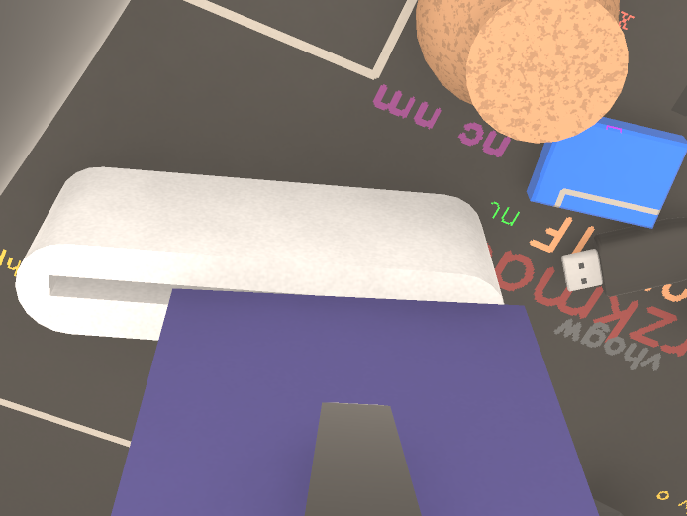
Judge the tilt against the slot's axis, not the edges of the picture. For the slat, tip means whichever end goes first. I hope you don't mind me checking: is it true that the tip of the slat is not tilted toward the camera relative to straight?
Yes
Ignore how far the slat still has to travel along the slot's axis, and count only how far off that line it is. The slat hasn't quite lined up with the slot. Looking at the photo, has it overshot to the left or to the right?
It has overshot to the right.
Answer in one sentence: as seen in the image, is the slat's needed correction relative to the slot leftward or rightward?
Its needed correction is leftward.
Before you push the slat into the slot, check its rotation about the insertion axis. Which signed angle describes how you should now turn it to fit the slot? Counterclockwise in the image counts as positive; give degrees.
-1.7°
